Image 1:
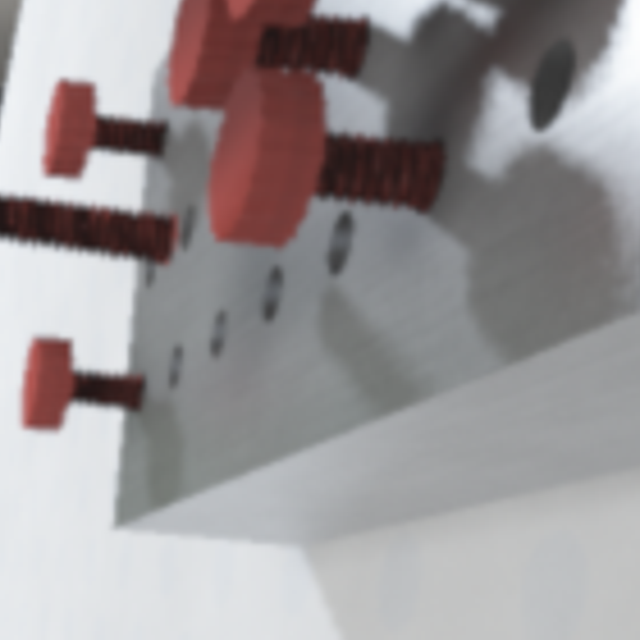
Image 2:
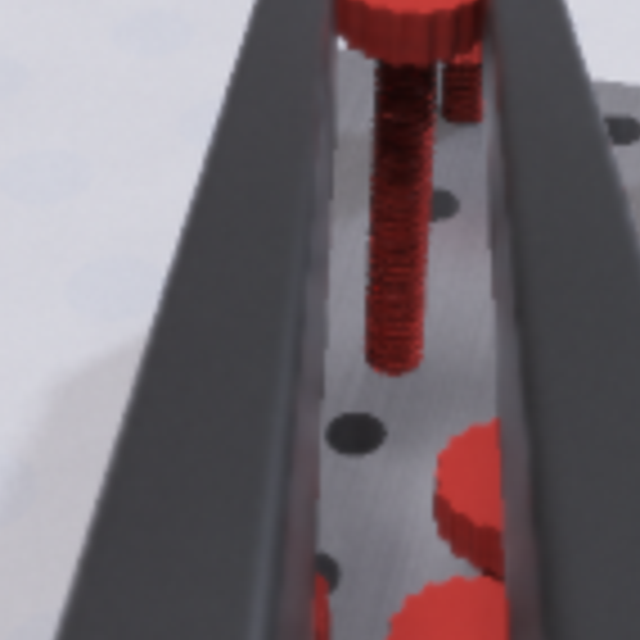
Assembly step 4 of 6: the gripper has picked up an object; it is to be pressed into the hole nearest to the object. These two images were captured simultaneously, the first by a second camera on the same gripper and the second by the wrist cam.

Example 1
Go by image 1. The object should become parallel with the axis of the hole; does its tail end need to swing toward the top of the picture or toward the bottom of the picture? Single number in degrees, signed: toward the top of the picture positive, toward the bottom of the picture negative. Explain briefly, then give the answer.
Tip at x=172, y=240
10 mm back along its center line: x=66, y=226
If it were straight, that would be at x=66, y=229
The difference has a component of 3.5 px toward the top of the picture
At about 11.27 px/mm, that's 3.5 / 11.27 = 0.3 mm
Its tail end leans asin(0.3 / 10) = 2° that way, so its tip points toward the bottom of the picture
Answer: -2

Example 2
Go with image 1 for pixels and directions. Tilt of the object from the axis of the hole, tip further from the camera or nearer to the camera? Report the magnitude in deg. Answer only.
2° nearer

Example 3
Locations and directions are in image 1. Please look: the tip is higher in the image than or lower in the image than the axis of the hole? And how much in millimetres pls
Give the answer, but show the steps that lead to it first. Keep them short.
Tip at x=172, y=240, hole at x=272, y=294
Gap along the axis ≈ 10.4 mm
Pushed straight in, it lands at x=280, y=251
Its miss has a component of 43.2 px toward the top of the picture
Scale that way ≈ 11.12 px/mm
Offset = 43.2 / 11.12 = 3.9 mm
Answer: 3.9 mm higher
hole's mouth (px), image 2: x=355, y=433
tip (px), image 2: x=392, y=358
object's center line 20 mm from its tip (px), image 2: x=402, y=160
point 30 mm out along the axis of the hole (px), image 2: x=350, y=150
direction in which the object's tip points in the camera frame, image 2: [-0.04, 0.86, 0.51]
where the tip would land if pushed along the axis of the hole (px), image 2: x=393, y=451

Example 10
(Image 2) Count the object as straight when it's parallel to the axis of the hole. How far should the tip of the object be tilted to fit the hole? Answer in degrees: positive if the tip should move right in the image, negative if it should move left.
+2°
